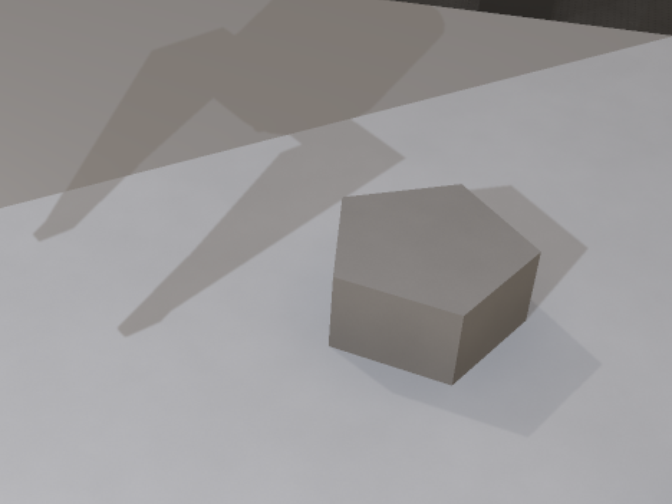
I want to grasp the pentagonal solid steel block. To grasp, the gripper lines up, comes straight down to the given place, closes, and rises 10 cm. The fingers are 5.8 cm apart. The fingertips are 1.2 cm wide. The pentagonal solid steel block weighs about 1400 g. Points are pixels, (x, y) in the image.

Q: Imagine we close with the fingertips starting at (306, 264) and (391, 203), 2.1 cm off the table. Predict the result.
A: It slips out as the fingers close.
